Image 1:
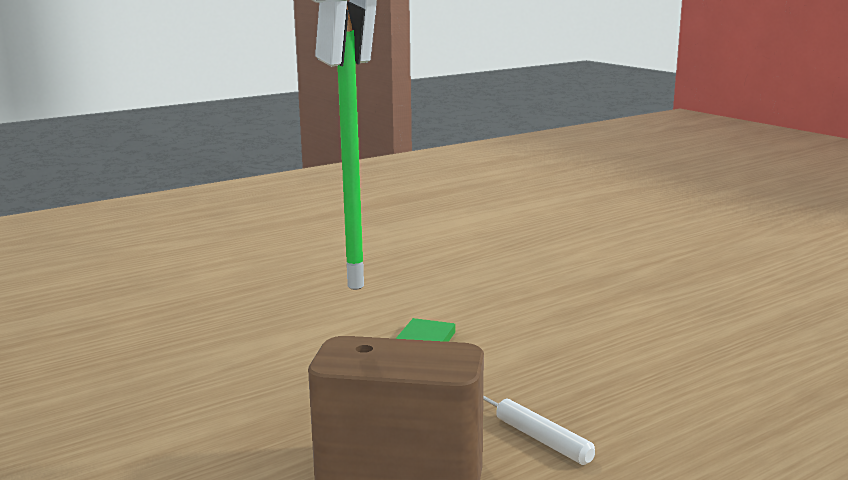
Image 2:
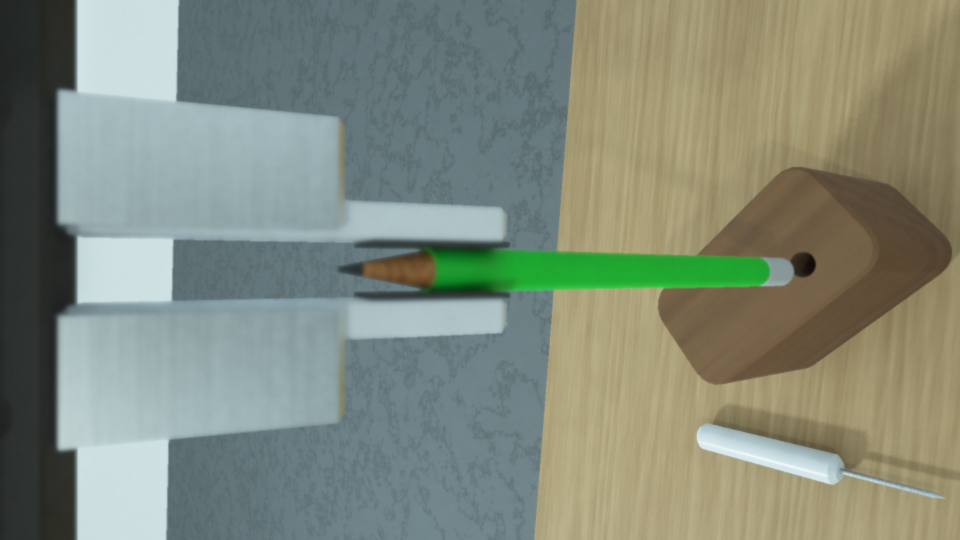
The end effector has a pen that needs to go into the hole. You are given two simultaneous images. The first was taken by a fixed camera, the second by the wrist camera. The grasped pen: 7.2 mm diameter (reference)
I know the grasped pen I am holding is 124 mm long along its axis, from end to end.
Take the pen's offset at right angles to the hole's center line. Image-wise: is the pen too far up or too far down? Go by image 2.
Too far down
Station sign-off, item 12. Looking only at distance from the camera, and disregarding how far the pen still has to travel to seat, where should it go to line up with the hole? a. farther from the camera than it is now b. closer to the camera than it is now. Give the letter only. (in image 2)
a
